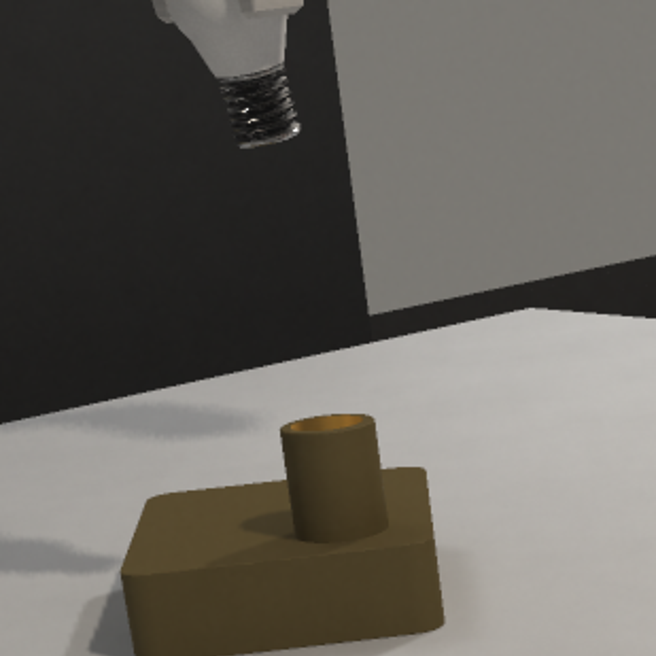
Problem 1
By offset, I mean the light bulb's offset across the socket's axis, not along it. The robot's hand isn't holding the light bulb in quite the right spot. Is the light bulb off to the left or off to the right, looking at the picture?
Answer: It's off to the left.
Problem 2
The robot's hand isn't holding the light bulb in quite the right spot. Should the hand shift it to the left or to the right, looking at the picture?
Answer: It should shift it to the right.
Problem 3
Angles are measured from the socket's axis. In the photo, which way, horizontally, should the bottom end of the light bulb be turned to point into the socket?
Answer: Left
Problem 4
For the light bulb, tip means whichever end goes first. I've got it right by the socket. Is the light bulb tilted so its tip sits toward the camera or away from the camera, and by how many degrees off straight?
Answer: Tip away from the camera, 7°
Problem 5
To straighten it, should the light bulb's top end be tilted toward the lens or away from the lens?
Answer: Away from the lens, 7 degrees.
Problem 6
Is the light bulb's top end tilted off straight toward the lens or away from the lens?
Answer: Toward the lens, 7 degrees.
